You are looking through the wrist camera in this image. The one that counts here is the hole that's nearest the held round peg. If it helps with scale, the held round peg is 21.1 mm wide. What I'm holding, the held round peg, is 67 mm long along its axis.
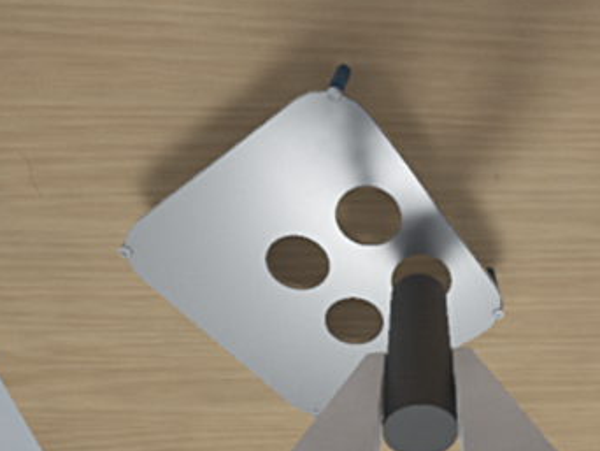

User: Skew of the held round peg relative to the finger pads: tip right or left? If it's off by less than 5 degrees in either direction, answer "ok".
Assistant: ok
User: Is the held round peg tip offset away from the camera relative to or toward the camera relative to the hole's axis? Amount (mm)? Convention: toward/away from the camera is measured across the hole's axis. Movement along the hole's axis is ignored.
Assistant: Away, 1.4 mm
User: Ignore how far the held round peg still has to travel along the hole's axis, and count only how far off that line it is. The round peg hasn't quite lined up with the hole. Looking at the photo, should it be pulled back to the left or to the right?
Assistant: It should be pulled back to the right.
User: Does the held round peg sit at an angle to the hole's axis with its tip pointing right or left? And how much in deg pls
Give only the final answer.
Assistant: 0 degrees
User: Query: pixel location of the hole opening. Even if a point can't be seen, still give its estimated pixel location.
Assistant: [421, 281]
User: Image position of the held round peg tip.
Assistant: [418, 298]
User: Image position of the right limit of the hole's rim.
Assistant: [452, 281]
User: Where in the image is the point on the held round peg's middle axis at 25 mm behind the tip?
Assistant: [419, 339]
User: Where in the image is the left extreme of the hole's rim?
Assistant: [390, 282]
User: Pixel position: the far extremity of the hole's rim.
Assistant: [421, 307]
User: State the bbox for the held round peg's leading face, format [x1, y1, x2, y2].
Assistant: [390, 273, 446, 321]
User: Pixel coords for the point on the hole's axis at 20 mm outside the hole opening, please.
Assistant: [422, 311]
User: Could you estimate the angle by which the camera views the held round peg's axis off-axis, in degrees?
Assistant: 33 degrees
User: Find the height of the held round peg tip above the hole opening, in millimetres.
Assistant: 9.3 mm
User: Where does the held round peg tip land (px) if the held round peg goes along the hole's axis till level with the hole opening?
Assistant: [418, 284]
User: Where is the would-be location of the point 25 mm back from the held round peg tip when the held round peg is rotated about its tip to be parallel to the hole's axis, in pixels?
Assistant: [419, 339]
